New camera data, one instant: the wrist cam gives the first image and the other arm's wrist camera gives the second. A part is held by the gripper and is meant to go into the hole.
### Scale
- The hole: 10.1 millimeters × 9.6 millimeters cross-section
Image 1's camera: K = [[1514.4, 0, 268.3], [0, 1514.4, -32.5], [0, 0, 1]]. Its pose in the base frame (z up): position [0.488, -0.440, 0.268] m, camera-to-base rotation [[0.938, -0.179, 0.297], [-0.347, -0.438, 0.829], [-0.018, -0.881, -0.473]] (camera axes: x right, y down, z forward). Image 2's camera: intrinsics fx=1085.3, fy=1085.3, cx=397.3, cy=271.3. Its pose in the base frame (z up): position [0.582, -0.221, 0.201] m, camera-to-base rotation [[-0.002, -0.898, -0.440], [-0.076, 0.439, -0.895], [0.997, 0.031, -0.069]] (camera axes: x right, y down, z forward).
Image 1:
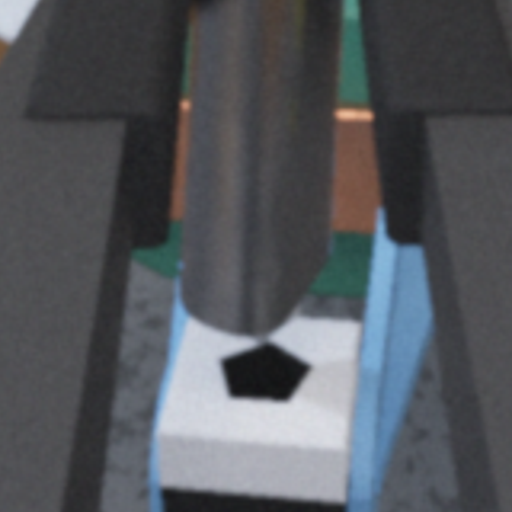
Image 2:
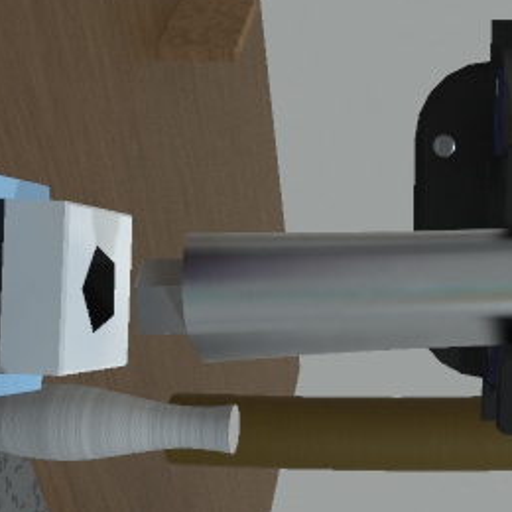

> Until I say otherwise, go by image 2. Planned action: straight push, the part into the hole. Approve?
Not yet. Swing the part's back end 4 degrees toward the bottom of the picture and 8 degrees to the near side, pivoting on its tip. Twist it 19 degrees counterclockwise, as seen from its back end. Shift the part 0.12 cm toward the top of the picture and 0.24 cm to the far side. Then slide it straight in.
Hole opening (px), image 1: (264, 372)
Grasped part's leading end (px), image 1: (254, 311)
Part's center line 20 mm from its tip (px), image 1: (262, 163)
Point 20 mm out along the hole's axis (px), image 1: (261, 210)
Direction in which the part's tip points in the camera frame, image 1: [-0.04, 0.83, 0.56]
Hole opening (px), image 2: (100, 289)
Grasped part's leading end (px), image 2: (142, 301)
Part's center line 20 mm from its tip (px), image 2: (321, 294)
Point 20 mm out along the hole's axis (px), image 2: (270, 294)
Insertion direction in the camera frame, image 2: [-0.99, -0.03, 0.12]
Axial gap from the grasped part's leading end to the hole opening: 0.59 cm
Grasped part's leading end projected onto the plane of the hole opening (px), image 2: (91, 299)
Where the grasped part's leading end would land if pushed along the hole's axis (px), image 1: (255, 356)
